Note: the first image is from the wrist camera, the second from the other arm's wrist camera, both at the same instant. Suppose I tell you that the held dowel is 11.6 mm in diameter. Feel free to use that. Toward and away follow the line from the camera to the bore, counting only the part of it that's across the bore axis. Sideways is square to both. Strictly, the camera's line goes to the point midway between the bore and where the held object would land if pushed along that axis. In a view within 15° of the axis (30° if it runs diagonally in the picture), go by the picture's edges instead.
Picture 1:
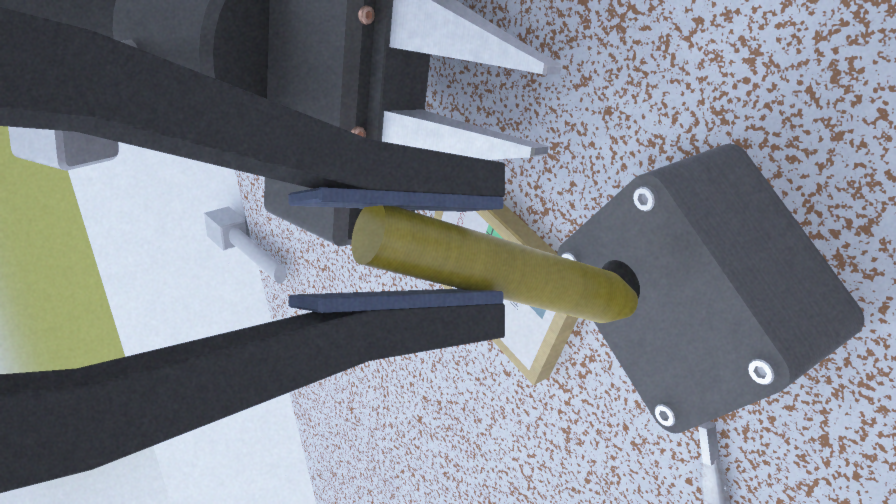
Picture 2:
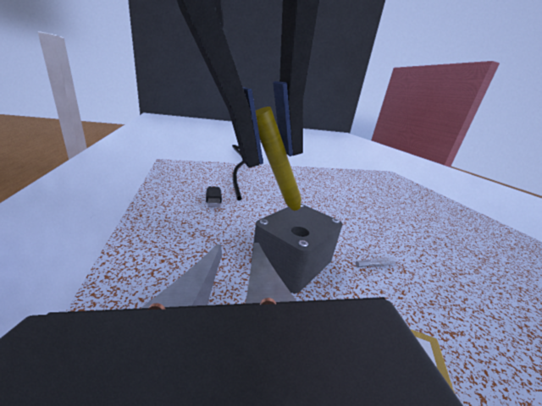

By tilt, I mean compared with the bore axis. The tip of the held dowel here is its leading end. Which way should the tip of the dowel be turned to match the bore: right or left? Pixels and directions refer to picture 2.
Left
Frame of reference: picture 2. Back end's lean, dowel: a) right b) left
b
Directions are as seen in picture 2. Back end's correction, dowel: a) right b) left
a
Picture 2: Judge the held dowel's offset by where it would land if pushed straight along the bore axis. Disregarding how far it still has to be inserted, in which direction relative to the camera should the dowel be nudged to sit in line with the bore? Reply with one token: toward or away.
toward
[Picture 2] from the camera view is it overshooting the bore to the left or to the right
to the left
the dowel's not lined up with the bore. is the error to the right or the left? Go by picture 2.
to the left
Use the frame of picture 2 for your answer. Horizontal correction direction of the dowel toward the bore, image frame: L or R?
R
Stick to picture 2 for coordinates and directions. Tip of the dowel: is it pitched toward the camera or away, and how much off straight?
Away, 17.9°
